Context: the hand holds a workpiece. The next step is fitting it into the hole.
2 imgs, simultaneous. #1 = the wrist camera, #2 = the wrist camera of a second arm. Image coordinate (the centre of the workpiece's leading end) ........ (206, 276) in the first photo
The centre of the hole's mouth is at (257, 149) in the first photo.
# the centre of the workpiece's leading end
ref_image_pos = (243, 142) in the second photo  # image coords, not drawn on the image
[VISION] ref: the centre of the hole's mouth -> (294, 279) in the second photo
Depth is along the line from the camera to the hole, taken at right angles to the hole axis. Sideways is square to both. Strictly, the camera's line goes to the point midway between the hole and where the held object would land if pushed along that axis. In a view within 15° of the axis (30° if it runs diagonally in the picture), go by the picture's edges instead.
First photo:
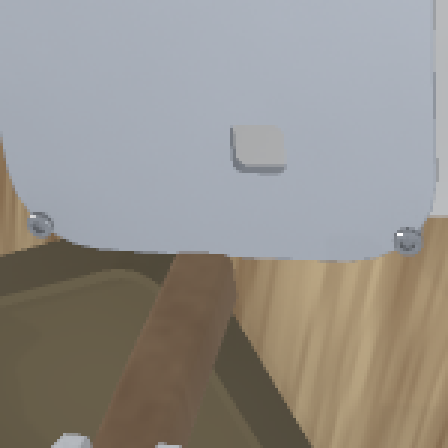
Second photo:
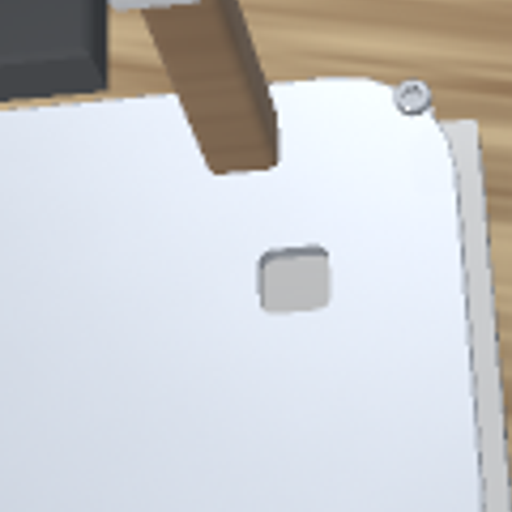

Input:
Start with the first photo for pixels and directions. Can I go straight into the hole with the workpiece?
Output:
Yes. It's lined up and straight, so slide it straight in.
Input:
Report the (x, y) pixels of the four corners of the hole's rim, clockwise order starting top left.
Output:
(228, 124), (282, 125), (286, 174), (233, 173)
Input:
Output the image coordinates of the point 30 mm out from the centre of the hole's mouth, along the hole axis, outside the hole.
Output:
(221, 236)
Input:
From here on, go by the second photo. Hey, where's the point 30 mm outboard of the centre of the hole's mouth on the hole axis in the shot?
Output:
(256, 184)
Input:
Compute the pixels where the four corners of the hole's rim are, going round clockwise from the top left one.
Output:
(257, 251), (328, 243), (331, 308), (259, 315)
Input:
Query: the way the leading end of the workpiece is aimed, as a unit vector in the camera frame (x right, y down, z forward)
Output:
[0.01, 0.43, 0.90]
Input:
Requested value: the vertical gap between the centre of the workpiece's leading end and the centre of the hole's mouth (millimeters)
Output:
41.0
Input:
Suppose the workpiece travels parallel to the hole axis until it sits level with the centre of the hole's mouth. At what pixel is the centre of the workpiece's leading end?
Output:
(296, 278)
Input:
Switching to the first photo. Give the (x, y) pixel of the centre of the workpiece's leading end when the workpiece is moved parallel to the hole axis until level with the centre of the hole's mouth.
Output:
(258, 151)
